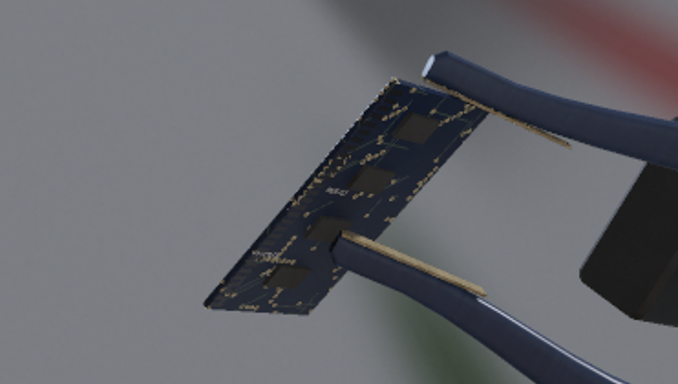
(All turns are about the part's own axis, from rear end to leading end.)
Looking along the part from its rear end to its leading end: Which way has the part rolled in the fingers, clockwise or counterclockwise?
Counterclockwise

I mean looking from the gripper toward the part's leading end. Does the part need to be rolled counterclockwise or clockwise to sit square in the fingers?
Clockwise

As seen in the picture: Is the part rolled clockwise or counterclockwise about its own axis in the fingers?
Clockwise
